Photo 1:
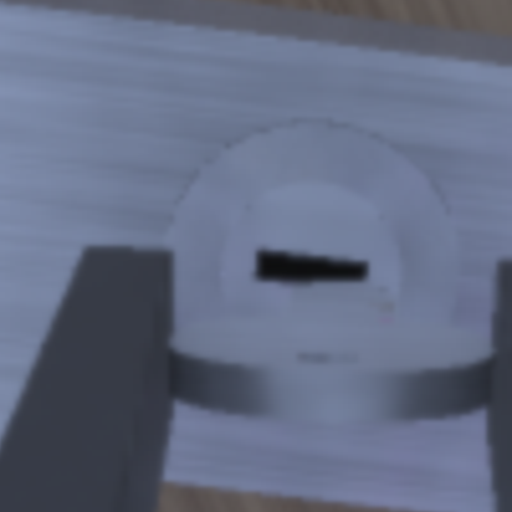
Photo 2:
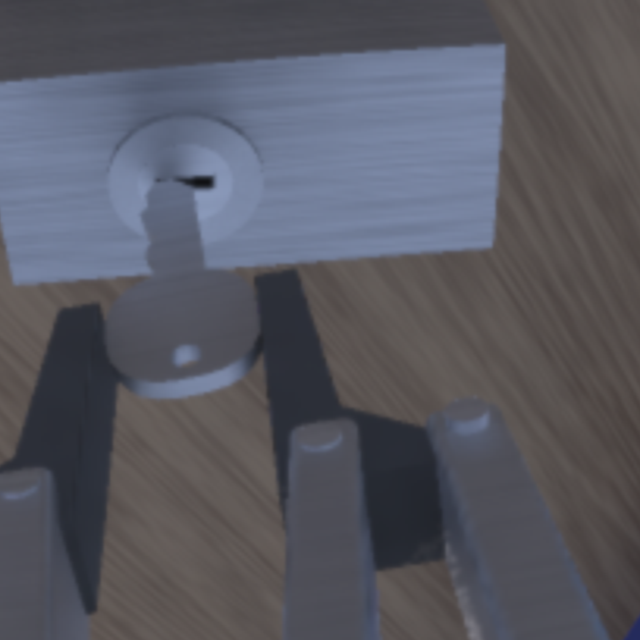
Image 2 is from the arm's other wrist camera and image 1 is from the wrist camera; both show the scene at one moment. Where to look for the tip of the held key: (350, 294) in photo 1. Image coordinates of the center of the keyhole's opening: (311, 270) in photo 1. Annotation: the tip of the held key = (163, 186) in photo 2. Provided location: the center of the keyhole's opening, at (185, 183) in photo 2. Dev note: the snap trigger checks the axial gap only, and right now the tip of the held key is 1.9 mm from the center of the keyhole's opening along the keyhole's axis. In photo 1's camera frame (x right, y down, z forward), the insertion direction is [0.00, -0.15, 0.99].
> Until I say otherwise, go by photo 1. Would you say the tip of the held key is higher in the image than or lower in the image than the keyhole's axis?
lower

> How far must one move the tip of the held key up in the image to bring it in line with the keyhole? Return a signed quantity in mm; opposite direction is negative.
2

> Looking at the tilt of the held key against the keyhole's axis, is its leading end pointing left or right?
right

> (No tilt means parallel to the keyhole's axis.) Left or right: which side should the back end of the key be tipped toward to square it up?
Right

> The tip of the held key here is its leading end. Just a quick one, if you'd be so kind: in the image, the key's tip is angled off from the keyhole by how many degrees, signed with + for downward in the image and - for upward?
+4°

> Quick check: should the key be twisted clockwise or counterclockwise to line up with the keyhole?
clockwise

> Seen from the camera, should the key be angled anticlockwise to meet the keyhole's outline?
No
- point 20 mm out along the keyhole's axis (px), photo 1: (313, 325)
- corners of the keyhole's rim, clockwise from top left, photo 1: (257, 248), (369, 261), (364, 293), (253, 279)
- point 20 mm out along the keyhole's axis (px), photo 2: (188, 261)
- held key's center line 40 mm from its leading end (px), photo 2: (189, 370)
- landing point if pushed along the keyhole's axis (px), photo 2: (163, 179)
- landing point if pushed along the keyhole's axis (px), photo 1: (349, 289)
